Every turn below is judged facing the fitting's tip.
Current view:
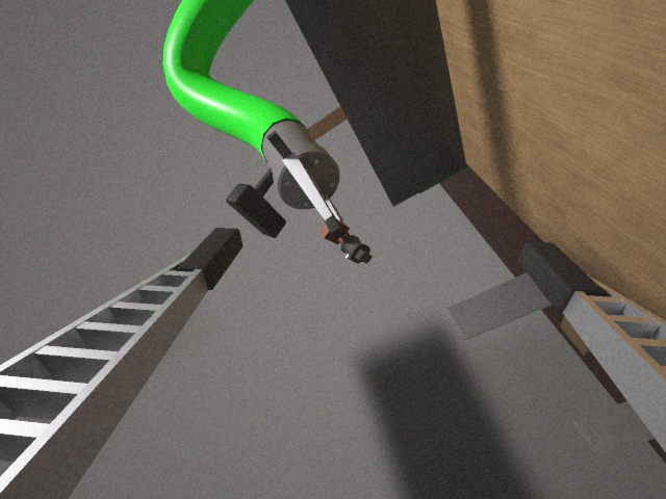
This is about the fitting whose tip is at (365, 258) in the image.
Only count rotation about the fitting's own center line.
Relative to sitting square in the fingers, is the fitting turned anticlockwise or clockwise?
Anticlockwise
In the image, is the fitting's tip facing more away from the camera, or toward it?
Toward
